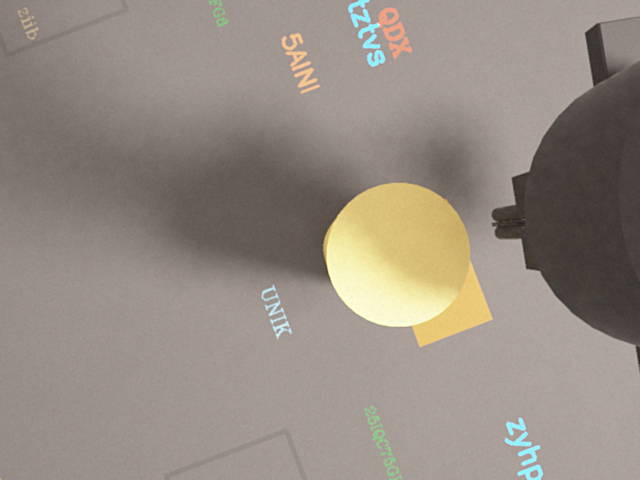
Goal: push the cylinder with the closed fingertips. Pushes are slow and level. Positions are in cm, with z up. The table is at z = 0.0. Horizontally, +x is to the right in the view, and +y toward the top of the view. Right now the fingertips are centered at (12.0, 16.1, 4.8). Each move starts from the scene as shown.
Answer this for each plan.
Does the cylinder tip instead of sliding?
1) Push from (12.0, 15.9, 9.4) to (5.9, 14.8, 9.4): Yes.
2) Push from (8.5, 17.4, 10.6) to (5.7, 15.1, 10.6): Yes.
